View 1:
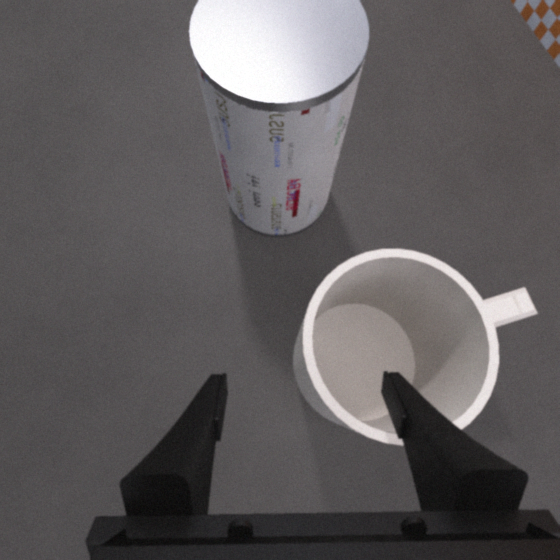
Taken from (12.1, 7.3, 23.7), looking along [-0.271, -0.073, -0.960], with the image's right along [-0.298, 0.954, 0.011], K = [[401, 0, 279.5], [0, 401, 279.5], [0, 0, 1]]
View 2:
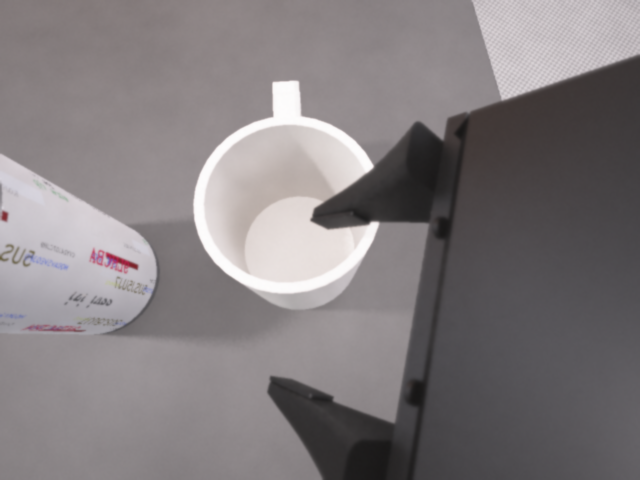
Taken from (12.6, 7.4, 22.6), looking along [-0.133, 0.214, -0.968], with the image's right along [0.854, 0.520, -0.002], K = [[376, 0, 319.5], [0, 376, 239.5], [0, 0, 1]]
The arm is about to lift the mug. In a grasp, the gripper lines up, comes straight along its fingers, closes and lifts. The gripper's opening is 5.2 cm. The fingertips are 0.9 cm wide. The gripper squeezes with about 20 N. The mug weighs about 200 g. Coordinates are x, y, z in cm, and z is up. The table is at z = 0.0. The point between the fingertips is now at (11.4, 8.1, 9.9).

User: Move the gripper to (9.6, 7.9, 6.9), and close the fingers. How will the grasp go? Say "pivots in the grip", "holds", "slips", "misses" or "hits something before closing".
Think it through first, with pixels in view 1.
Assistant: Open fingertips: (244, 340) and (368, 339)
Their height above the table: 6.9 cm
Way in: clear.
The fingers overlap it by 2.7 cm from their tips.
Width at the pads: 0.7 cm
Once gripped, the pads press on it about 15° from head-on.
Weight: about 200 g
Center of mass: (382, 350)
The pads can hold that.
Answer: holds
